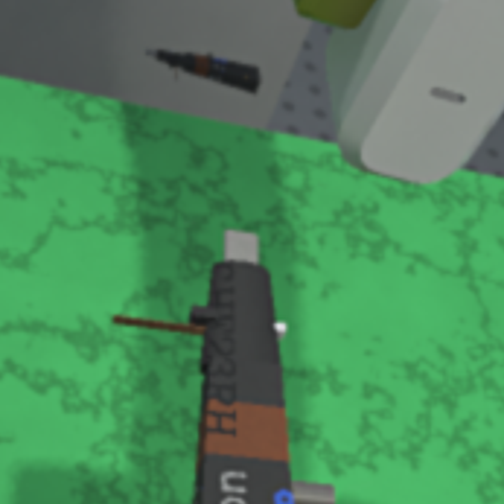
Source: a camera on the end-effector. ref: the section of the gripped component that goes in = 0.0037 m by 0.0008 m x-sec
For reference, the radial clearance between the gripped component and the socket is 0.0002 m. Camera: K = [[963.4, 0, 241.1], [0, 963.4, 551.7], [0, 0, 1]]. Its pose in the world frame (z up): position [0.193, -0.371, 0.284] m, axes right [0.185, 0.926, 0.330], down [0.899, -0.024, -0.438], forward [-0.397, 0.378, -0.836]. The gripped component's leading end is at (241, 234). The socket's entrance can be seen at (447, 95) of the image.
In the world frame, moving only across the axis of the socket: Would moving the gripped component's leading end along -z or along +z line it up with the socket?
+z
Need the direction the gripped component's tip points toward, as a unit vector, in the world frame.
[-0.98, 0.17, 0.08]
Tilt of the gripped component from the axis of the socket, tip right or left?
Right
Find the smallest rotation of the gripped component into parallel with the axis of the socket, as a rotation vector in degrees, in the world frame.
[-1, -4, 2]
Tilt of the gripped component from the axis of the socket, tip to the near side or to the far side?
Near side
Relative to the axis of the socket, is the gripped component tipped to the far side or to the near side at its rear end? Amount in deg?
2.4° to the far side
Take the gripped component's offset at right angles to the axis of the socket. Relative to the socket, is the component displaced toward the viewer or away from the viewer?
Away from the viewer
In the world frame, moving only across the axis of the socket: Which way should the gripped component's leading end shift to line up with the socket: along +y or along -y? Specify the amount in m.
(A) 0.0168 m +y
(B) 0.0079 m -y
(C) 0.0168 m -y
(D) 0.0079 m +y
A
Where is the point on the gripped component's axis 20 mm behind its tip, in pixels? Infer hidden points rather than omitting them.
(241, 392)
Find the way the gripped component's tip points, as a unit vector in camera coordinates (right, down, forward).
[0.00, -0.92, 0.38]
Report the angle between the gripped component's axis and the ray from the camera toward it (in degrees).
49.2
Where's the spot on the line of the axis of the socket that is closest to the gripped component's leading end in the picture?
(458, 146)
